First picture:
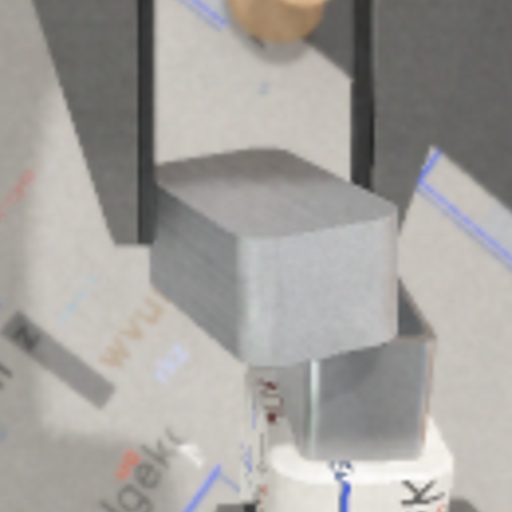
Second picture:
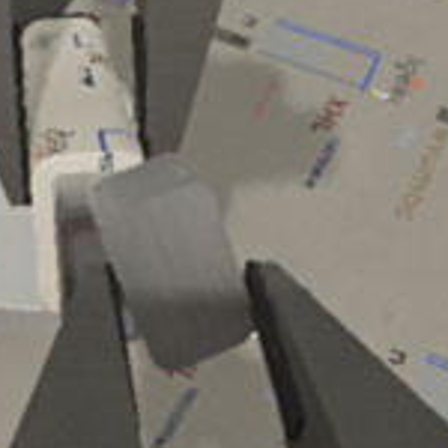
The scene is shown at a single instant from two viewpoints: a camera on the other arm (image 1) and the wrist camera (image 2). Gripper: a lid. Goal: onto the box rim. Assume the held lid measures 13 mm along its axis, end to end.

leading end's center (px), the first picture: (267, 306)
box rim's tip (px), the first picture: (352, 296)
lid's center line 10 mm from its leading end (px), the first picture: (264, 217)
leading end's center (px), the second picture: (163, 243)
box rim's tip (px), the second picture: (100, 277)
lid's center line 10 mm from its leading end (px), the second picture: (177, 272)
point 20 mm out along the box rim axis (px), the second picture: (111, 343)
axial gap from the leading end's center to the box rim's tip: 0.0012 m
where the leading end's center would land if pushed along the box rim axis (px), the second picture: (162, 240)
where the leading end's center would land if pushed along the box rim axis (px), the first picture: (267, 317)
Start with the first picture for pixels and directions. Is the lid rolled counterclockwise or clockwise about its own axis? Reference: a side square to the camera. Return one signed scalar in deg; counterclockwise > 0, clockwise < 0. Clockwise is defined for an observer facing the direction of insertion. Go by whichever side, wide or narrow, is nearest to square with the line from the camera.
+25.0
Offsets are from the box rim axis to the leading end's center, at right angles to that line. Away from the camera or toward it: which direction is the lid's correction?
Away from the camera.
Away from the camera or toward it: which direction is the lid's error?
Toward the camera.
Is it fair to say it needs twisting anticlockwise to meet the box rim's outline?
No
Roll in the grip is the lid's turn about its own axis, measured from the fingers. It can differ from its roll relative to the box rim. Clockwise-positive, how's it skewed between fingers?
-22.9°
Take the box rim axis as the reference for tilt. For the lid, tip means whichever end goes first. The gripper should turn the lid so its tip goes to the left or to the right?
So the tip goes to the left.
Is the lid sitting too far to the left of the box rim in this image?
Yes
